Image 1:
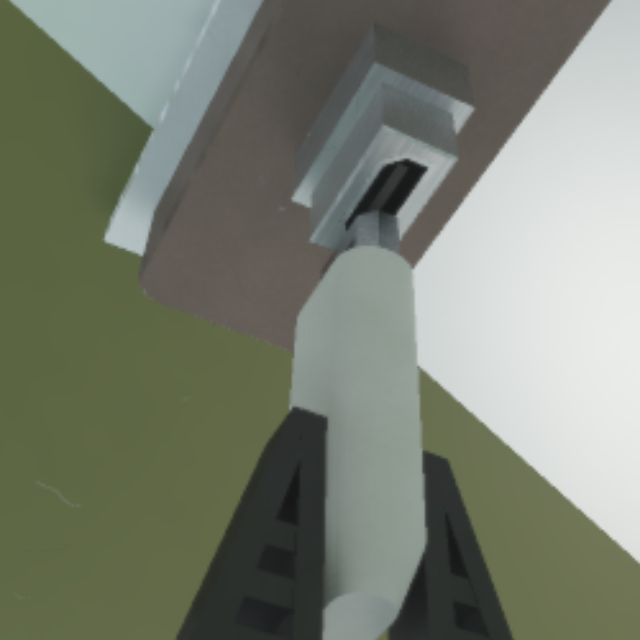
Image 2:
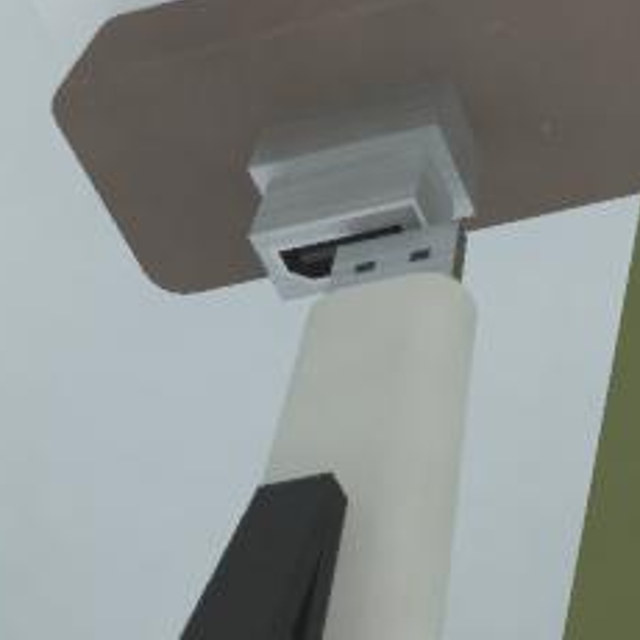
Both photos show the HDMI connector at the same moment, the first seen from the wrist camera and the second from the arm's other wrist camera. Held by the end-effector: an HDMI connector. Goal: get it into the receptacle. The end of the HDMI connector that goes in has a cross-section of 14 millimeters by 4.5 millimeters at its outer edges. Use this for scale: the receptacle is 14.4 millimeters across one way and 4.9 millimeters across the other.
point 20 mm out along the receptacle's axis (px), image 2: x=306, y=409
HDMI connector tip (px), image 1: x=355, y=249
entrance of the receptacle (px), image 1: x=381, y=202
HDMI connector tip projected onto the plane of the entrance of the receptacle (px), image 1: x=355, y=243

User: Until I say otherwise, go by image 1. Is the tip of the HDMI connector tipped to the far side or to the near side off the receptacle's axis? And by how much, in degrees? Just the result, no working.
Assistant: far side, 0.5 deg

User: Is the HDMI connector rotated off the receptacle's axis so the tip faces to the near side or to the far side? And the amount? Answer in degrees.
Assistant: far side, 0.5 deg

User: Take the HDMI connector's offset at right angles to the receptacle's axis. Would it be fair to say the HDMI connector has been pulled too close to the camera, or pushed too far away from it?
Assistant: pushed

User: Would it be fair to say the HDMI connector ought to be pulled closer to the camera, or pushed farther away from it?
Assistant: pulled
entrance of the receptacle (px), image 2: x=346, y=254
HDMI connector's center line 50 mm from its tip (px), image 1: x=347, y=619
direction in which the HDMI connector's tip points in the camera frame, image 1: [0.01, -0.60, 0.80]
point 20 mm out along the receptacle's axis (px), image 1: x=384, y=317

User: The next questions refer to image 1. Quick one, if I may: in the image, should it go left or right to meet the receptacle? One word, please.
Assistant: right

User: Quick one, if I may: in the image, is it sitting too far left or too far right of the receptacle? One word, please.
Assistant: left
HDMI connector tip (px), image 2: x=405, y=246
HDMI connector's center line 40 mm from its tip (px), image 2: x=332, y=630
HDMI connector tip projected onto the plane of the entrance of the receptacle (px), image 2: x=407, y=239
